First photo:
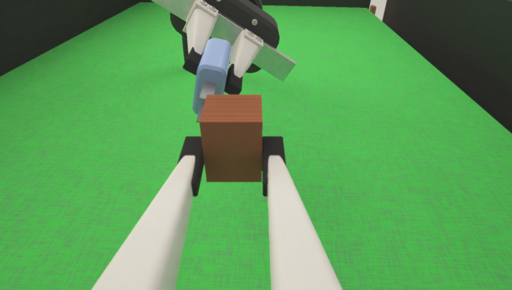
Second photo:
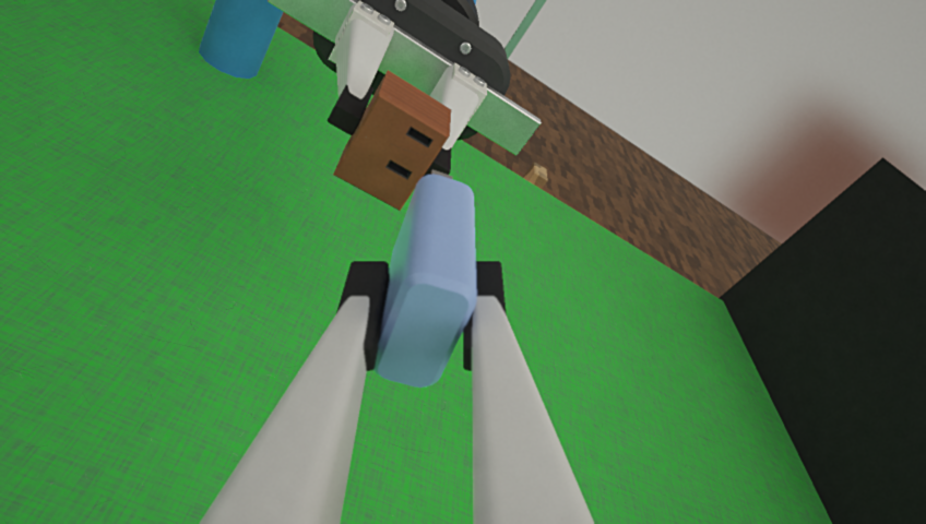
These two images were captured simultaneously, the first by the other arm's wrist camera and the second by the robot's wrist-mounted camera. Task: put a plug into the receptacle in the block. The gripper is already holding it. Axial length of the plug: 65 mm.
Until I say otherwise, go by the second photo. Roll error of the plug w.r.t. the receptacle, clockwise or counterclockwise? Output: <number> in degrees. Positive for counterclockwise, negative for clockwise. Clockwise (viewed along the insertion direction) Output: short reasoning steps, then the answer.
Across its tip, its midline runs from (424, 189) to (444, 195)
Matched to the receptacle, that would run from (425, 187) to (443, 197)
So it's rolled about 12° counterclockwise
Answer: +12
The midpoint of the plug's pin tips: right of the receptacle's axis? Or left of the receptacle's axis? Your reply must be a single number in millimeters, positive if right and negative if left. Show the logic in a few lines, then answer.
Tip at (434, 192), receptacle at (409, 153)
Gap along the axis ≈ 9.2 mm
Pushed straight in, it lands at (436, 178)
Its miss has a component of 30.4 px right
Scale that way ≈ 3.24 px/mm
Offset = 30.4 / 3.24 = 9.4 mm
Answer: +9.4
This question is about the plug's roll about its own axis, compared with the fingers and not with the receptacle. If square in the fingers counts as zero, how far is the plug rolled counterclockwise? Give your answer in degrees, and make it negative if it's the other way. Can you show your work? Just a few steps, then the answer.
Across its tip, its midline runs from (424, 189) to (444, 195)
Square in the fingers, that would run from (424, 192) to (445, 192)
So it's rolled about 20° clockwise
Answer: -20
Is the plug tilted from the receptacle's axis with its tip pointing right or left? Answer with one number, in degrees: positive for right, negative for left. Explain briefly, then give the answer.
Tip at (434, 192)
50 mm back along its center line: (425, 294)
If it were straight, that would be at (425, 294)
The difference has a component of 0.0 px left
At about 4.37 px/mm, that's 0.0 / 4.37 = 0.0 mm
Its tail end leans asin(0.0 / 50) = 0° that way
Answer: 0
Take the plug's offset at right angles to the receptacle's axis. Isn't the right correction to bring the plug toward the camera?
Yes
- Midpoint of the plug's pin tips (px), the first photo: (204, 111)
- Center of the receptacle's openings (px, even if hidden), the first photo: (225, 116)
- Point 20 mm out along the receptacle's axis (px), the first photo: (228, 96)
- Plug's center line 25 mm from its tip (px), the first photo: (210, 88)
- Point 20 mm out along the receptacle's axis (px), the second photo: (403, 183)
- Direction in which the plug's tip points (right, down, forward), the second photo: [0.00, -0.57, 0.82]
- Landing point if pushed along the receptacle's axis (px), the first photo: (201, 121)
